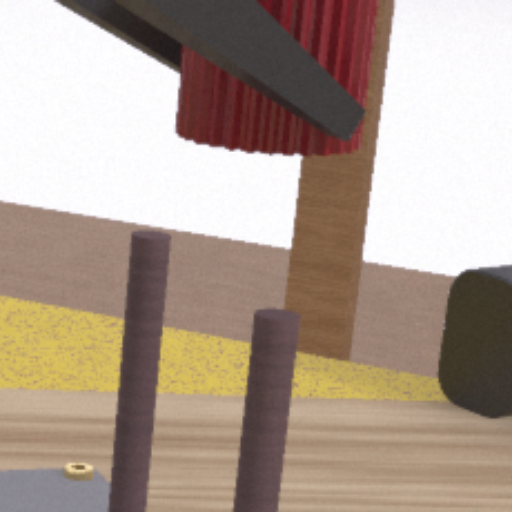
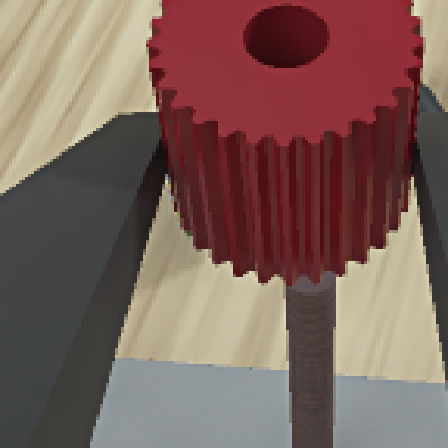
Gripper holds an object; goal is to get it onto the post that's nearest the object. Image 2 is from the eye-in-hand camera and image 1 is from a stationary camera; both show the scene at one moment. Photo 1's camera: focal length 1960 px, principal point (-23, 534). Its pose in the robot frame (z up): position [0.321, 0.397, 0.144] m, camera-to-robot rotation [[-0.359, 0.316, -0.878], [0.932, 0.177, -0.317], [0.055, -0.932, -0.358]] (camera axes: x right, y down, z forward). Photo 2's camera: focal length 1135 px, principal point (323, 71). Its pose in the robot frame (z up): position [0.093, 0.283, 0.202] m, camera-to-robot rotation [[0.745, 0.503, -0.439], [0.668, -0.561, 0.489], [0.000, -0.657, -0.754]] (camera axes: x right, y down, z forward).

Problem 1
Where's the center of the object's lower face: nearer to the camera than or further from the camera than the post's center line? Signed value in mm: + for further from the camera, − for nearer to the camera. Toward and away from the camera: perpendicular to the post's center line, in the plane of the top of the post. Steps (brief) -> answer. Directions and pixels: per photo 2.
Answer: Photo 2: leading end at (291, 182), post at (310, 271)
Photo 1: leading end at (266, 139), post at (277, 314)
Let g be the gap along the axis, d the offset away from photo 2's camera, and s the offset to the right in photo 2
s ≈ -2.0 mm
In photo 2 it looks 9.9 mm out along the axis: 0.52 g + 0.86 d + 0.01 s = 9.9
In photo 1 it looks 24.7 mm out along the axis: 0.97 g + 0.13 d - 0.2 s = 24.7
Solving: g = 25.6 mm, d = -3.9 mm
Final answer: -3.9
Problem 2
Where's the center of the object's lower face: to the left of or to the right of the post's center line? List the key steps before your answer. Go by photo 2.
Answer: Leading end at (291, 182), post at (310, 271)
Gap along the axis ≈ 25.5 mm
Pushed straight on, it lands at (295, 297)
Its miss has a component of 15.2 px to the left
Scale that way ≈ 7.71 px/mm
Offset = 15.2 / 7.71 = 2.0 mm
Final answer: Left
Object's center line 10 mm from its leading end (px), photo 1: (274, 68)
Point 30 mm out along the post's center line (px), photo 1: (300, 109)
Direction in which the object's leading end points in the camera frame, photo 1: [-0.06, 0.93, 0.36]
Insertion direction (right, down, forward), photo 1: [-0.06, 0.93, 0.36]
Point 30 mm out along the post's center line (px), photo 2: (307, 129)
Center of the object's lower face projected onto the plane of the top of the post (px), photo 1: (248, 312)
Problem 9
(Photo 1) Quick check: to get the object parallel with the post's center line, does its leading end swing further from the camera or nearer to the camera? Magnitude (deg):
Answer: 0°
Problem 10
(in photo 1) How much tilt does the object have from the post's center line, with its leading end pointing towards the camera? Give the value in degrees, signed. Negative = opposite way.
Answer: 0
